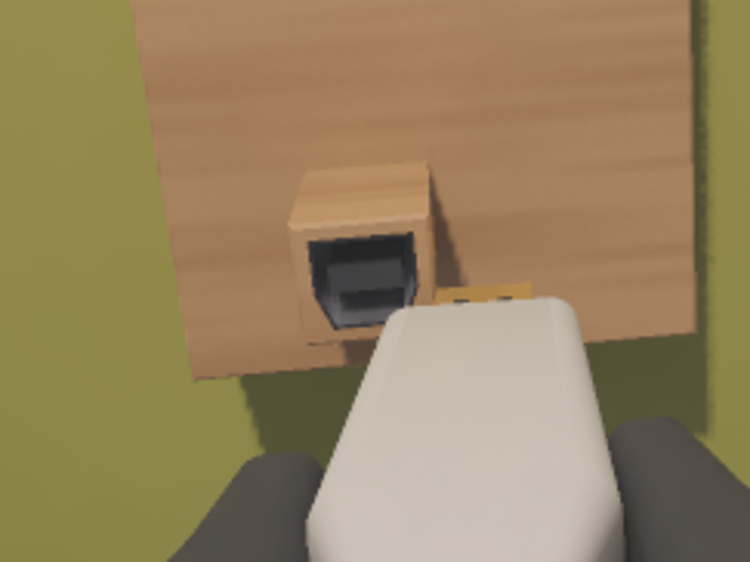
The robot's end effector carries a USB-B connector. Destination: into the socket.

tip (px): (486, 326)
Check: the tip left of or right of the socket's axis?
right
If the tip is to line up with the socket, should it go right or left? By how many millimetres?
left, 10.4 mm
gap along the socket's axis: 1.8 mm
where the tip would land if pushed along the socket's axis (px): (485, 317)
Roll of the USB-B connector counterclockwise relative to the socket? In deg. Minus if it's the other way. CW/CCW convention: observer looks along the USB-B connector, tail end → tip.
-0.3
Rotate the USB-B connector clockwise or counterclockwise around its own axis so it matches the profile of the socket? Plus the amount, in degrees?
counterclockwise, 0.3°
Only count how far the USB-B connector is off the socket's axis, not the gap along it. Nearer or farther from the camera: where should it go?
nearer
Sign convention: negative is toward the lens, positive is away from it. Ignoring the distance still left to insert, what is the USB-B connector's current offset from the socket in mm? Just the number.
3.6
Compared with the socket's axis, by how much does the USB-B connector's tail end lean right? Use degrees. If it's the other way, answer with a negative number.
-4.3
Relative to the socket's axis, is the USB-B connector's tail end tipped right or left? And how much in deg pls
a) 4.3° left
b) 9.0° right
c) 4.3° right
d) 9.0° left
a
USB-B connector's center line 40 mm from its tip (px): (473, 535)
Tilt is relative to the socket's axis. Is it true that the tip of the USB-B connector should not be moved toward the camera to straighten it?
No
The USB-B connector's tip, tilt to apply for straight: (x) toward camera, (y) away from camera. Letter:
x
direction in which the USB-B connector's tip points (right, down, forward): [-0.02, -0.16, 0.99]
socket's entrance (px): (365, 282)
